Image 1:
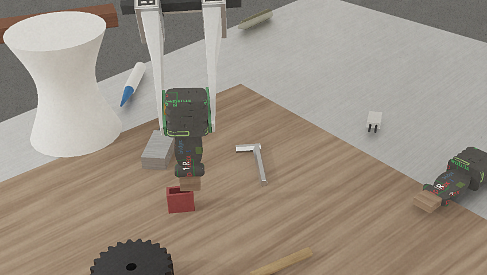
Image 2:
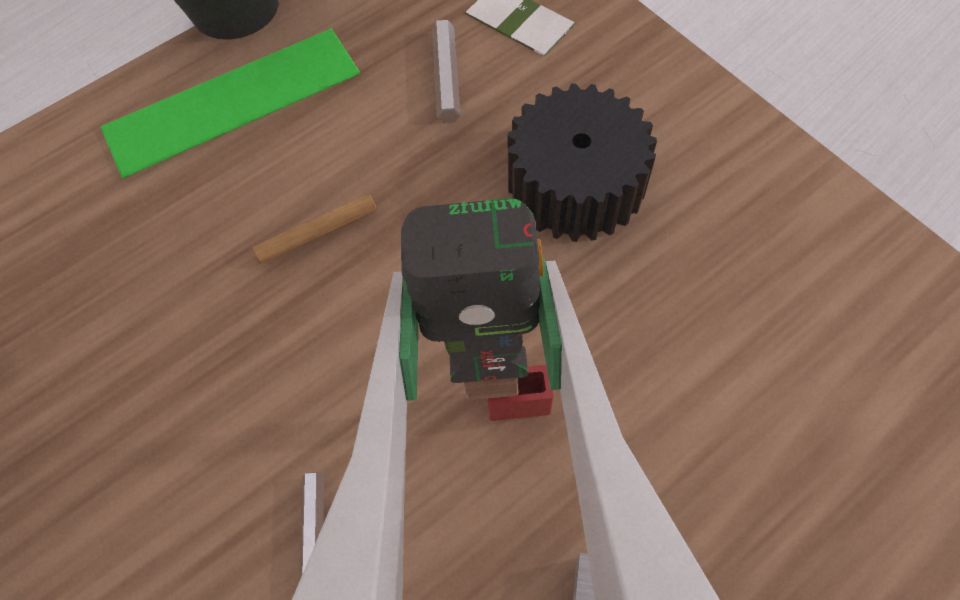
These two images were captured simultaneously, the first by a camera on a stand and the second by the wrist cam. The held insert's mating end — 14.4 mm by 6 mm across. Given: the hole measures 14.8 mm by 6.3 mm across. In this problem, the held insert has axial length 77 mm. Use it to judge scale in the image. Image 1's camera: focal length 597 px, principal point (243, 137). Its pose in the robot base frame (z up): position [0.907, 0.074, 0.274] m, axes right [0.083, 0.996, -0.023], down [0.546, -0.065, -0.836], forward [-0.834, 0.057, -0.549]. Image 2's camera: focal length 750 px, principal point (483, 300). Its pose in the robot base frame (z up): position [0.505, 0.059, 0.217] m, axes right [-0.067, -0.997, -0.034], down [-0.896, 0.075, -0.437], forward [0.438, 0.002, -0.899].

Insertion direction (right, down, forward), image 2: [0.03, 0.44, 0.90]
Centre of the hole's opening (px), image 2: (518, 384)
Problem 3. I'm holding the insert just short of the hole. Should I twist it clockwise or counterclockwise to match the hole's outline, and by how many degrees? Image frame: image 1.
Counterclockwise, 2 degrees.
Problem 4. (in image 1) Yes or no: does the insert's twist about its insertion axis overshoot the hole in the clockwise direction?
Yes
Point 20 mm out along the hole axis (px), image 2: (519, 358)
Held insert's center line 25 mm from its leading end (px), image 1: (189, 160)
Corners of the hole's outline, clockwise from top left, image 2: (491, 376), (543, 371), (546, 392), (494, 397)
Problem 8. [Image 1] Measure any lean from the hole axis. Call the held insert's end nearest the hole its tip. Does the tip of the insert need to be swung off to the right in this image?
Yes.
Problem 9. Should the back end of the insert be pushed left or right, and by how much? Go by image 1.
Left, 2°
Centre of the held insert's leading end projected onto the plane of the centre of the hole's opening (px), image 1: (190, 188)
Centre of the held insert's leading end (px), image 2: (492, 388)
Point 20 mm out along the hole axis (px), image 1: (177, 167)
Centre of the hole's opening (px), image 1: (179, 190)
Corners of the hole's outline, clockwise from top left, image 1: (168, 188), (190, 186), (190, 192), (169, 194)
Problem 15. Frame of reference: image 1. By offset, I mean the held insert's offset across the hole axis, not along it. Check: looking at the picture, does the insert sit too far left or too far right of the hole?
Too far right
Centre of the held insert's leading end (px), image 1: (190, 188)
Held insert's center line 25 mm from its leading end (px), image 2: (486, 351)
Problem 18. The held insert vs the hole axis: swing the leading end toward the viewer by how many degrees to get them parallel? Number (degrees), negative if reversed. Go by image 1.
3
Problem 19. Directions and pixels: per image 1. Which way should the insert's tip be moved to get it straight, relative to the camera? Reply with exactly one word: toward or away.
toward
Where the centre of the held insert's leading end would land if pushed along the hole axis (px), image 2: (492, 388)
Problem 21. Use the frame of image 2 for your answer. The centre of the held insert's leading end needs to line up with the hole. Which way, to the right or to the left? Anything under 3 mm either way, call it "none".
Right
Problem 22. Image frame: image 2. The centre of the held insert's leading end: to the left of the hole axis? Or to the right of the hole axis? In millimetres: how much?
7 mm left
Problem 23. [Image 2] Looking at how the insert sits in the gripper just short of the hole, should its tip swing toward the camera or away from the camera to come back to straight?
Its tip should swing 3° away from the camera.
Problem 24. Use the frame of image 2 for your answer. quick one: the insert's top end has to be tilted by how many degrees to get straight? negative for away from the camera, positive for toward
+3°
